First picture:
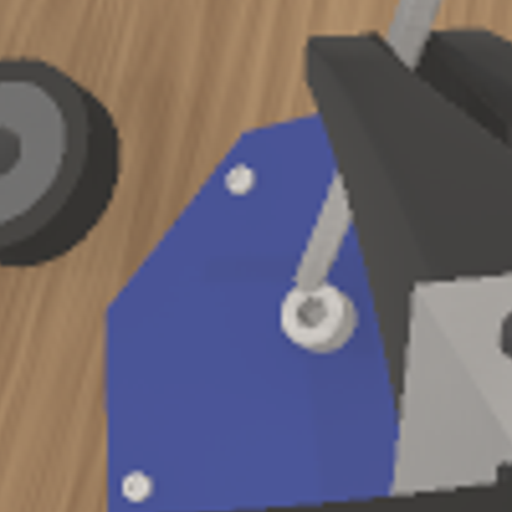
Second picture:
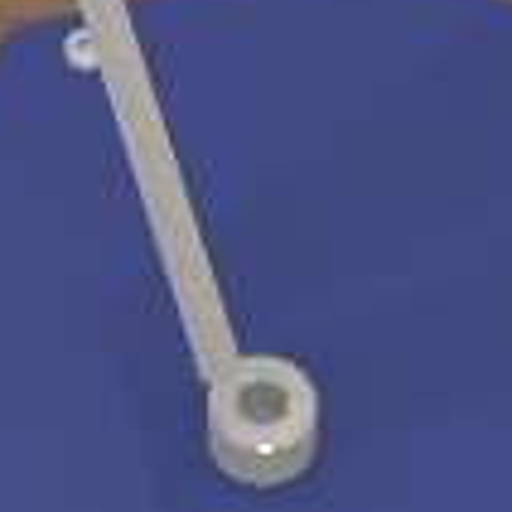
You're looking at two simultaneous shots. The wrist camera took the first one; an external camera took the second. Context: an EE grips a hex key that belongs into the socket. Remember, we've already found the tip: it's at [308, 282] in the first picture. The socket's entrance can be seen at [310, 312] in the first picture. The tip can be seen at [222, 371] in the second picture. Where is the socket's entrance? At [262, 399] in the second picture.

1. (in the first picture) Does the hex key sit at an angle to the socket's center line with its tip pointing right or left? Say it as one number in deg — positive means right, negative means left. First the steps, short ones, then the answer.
Tip at [308, 282]
50 mm back along its center line: [382, 101]
If it were straight, that would be at [150, 179]
The difference has a component of 217.6 px right
At about 8.39 px/mm, that's 217.6 / 8.39 = 25.9 mm
Its rear end leans asin(25.9 / 50) = 31° that way, so its tip points left
=> -31
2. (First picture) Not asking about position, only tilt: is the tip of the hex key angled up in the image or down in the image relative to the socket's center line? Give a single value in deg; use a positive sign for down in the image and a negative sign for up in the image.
7
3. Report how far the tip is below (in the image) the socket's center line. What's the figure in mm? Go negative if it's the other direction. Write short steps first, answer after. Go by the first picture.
Tip at [308, 282], socket at [310, 312]
Gap along the axis ≈ 4.0 mm
Pushed straight in, it lands at [318, 288]
Its miss has a component of 21.4 px up in the image
Scale that way ≈ 6.49 px/mm
Offset = 21.4 / 6.49 = 3.3 mm
=> -3.3
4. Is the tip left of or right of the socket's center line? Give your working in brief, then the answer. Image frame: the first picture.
Tip at [308, 282], socket at [310, 312]
Gap along the axis ≈ 4.0 mm
Pushed straight in, it lands at [318, 288]
Its miss has a component of 9.9 px right
Scale that way ≈ 6.55 px/mm
Offset = 9.9 / 6.55 = 1.5 mm
=> Right
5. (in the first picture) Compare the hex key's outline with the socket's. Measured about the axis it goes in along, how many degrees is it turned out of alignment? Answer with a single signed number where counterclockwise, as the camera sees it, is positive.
+13 degrees
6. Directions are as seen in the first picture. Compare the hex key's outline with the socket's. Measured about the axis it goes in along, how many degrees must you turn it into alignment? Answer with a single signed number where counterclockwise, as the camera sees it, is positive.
-13 degrees
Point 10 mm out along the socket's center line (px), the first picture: [285, 297]
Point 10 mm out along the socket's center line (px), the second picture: [264, 337]
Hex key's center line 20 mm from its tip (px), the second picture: [157, 173]
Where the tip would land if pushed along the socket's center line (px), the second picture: [221, 396]
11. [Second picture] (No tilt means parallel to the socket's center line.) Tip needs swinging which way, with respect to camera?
Away from the camera.
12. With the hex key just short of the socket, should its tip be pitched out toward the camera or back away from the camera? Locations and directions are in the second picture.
Back away from the camera
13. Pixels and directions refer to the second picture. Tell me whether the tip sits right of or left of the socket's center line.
Left
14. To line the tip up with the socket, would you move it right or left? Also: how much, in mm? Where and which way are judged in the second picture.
3.6 mm right
